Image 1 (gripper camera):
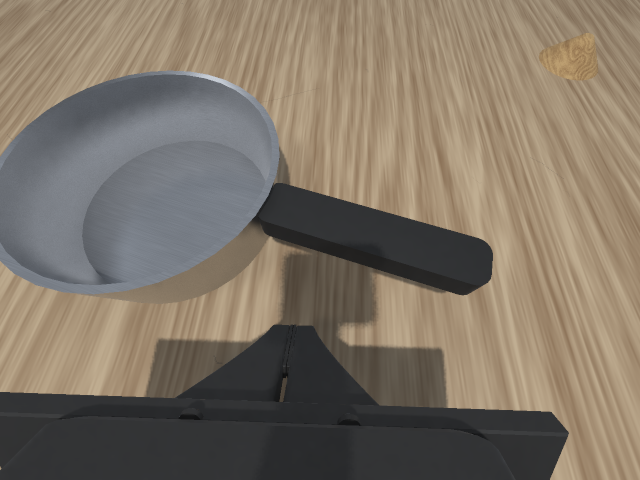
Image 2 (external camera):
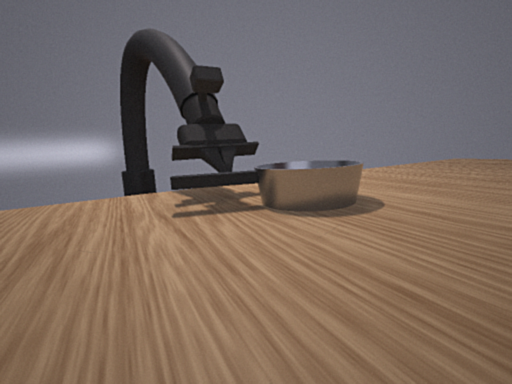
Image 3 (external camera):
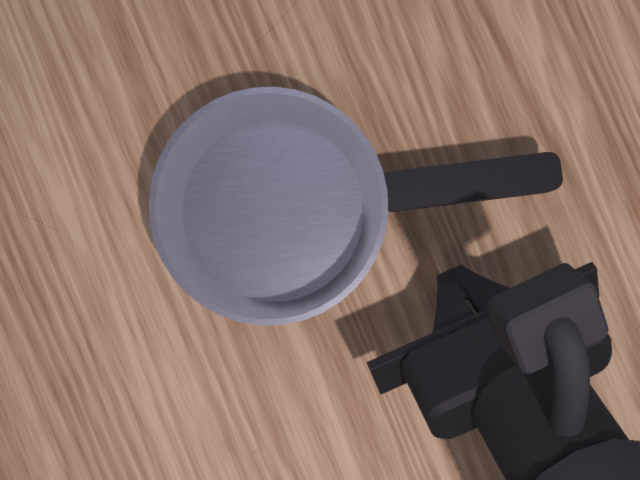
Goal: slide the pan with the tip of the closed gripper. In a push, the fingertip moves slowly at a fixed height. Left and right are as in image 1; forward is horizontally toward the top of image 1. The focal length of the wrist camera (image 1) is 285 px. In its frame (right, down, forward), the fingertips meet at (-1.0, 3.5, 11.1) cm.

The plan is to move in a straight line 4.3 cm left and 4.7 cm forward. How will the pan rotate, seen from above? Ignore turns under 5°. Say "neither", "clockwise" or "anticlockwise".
neither

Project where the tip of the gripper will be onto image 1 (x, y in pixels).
(204, 223)
